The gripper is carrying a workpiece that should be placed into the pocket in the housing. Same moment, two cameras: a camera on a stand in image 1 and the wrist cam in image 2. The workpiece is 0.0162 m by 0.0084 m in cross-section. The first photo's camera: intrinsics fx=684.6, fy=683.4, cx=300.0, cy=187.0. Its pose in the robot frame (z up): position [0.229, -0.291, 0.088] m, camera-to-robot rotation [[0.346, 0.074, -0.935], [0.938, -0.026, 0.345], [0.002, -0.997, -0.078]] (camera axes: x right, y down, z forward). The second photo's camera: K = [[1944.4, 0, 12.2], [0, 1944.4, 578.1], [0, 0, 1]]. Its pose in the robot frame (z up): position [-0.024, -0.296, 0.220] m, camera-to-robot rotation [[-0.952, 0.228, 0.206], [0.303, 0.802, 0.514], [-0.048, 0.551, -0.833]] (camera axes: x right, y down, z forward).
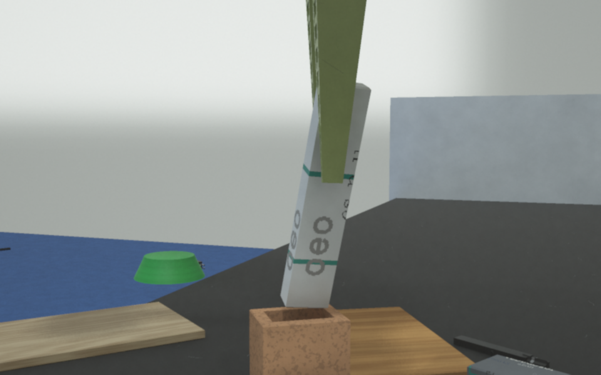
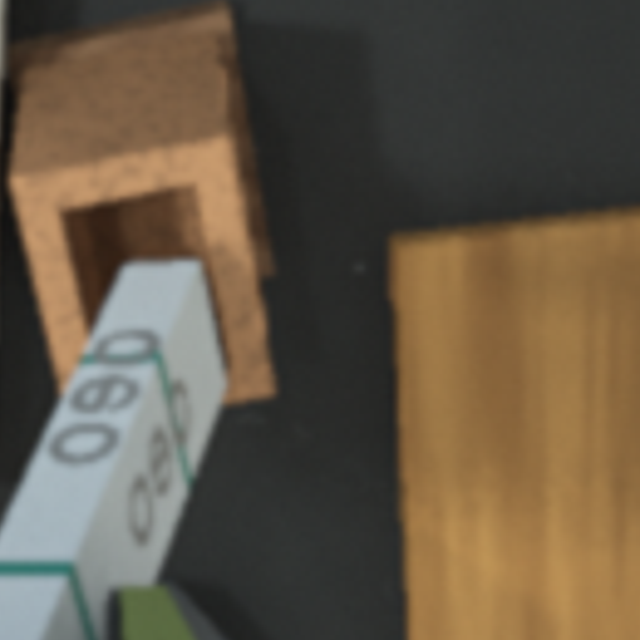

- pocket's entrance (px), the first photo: (298, 314)
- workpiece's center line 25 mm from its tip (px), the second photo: (120, 460)
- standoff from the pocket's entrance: 3 mm
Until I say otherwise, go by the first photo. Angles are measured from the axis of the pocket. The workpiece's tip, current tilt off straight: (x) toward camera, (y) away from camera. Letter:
y
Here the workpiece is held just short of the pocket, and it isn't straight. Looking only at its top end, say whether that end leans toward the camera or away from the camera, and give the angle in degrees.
Toward the camera, 14°
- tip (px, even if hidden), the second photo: (178, 323)
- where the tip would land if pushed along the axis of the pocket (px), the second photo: (177, 310)
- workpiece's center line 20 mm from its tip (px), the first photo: (313, 254)
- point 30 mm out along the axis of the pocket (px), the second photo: (149, 422)
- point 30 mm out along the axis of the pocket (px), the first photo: (298, 232)
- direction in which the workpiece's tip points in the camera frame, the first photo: [-0.16, 0.94, 0.31]
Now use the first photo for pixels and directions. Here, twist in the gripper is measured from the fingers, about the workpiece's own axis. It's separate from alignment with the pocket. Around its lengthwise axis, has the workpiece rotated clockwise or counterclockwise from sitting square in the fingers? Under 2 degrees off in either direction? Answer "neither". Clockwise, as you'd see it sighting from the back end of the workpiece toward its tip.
counterclockwise
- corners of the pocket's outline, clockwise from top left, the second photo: (57, 209), (195, 182), (230, 369), (100, 393)
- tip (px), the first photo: (303, 303)
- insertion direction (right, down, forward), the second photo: [0.05, -0.55, 0.83]
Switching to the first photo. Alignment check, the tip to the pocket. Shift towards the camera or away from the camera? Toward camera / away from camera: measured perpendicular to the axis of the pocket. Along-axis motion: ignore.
towards
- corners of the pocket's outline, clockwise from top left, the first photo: (263, 311), (322, 307), (334, 317), (272, 322)
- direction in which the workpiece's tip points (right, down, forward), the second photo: [0.29, -0.65, 0.70]
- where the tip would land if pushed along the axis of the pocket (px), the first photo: (303, 311)
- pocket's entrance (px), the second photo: (146, 291)
